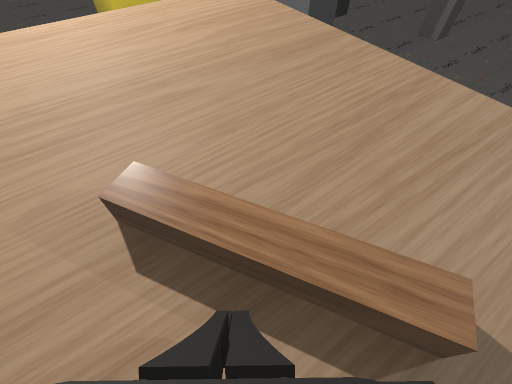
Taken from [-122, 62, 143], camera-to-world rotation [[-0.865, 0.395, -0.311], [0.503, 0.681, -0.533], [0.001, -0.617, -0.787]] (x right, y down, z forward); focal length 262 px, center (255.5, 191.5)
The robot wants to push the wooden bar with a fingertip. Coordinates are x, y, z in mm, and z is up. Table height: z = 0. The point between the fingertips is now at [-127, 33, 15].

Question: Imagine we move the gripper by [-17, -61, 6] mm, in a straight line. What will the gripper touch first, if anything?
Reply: The wooden bar

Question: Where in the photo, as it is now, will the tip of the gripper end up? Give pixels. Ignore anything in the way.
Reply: [209, 201]

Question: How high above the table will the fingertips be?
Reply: 21 mm

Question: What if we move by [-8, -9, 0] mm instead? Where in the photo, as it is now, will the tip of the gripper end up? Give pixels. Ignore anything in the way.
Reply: [239, 291]

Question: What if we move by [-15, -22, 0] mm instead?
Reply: [239, 263]

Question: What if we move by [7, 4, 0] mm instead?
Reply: [223, 336]
